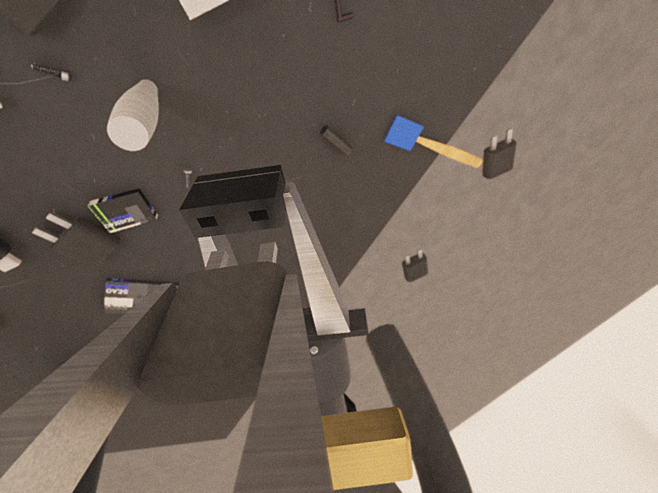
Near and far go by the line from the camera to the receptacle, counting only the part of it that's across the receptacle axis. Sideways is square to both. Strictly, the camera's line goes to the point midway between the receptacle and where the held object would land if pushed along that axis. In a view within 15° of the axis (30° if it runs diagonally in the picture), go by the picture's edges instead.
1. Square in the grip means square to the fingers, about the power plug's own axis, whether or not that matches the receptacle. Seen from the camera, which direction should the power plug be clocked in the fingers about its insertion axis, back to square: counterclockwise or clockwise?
clockwise
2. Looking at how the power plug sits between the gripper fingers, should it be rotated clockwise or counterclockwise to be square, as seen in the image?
Clockwise
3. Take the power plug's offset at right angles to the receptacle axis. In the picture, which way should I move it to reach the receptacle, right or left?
left
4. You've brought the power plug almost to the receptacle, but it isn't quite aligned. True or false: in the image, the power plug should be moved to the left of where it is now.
True
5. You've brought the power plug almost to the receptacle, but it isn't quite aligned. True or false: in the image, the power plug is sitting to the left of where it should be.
False
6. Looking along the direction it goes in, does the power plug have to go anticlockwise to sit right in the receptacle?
No
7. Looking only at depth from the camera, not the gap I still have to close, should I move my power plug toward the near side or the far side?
Toward the near side.
